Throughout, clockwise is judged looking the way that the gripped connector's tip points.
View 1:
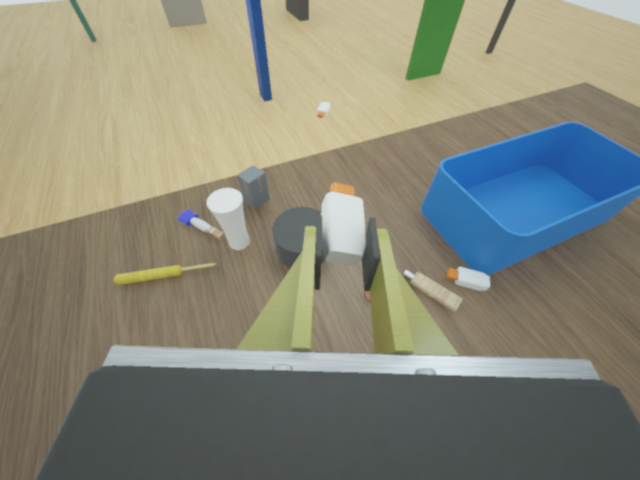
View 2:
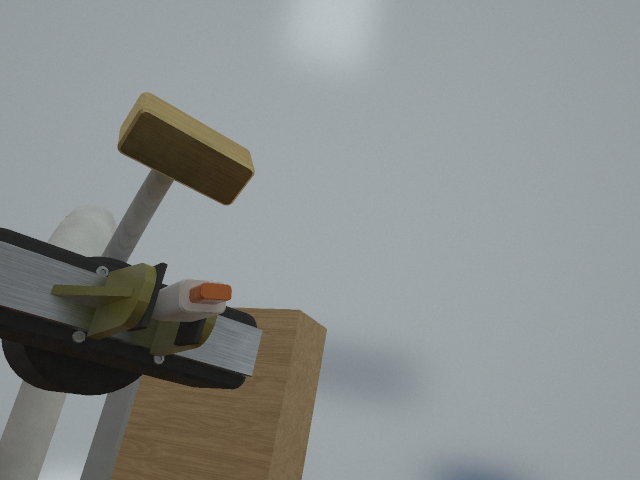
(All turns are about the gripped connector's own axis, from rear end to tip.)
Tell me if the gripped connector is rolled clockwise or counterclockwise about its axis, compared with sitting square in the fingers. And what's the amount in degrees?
14° clockwise
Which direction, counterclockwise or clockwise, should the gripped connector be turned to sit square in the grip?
Counterclockwise
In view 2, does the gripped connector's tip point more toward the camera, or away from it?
Toward
